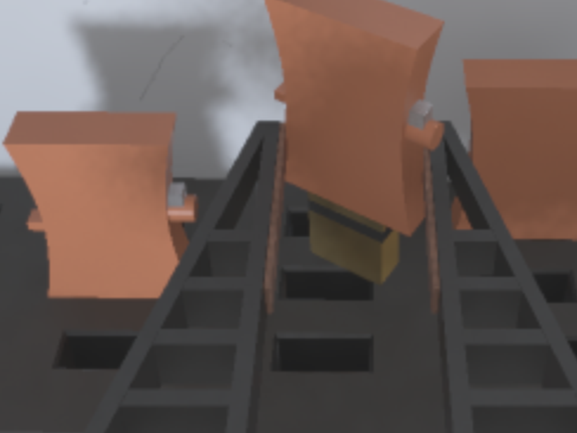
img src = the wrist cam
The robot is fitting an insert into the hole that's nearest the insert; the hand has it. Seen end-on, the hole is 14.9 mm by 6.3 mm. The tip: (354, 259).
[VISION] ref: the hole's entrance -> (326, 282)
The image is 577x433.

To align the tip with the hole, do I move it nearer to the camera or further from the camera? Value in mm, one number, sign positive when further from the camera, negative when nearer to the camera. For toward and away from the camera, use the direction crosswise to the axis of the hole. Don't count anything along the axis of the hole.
+0.6

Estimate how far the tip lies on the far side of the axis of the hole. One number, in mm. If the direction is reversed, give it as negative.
-0.6

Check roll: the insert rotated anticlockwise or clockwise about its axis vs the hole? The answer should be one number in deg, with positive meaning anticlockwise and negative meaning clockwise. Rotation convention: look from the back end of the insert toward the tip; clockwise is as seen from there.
-31

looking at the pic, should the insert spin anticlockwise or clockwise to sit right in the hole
anticlockwise

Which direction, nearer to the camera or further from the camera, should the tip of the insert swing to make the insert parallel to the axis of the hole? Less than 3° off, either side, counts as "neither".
neither

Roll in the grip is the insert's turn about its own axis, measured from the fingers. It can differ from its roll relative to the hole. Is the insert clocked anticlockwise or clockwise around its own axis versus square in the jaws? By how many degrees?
Clockwise, 32°

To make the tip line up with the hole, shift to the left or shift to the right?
Left

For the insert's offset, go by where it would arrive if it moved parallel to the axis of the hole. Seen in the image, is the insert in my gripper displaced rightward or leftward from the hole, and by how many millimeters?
Rightward, 4.7 mm

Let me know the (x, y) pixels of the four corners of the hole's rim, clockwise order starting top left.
(284, 268), (370, 269), (370, 298), (281, 297)

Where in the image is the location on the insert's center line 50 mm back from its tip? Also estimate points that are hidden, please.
(351, 10)

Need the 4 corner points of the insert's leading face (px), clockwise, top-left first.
(329, 234), (395, 265), (380, 285), (312, 253)

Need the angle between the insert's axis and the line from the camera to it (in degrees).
41°

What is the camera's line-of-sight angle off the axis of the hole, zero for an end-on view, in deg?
40°

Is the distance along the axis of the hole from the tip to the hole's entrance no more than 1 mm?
No

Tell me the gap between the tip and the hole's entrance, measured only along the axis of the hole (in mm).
6.5 mm

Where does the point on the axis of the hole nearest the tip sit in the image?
(325, 257)

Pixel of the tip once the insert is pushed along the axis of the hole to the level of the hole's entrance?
(354, 284)
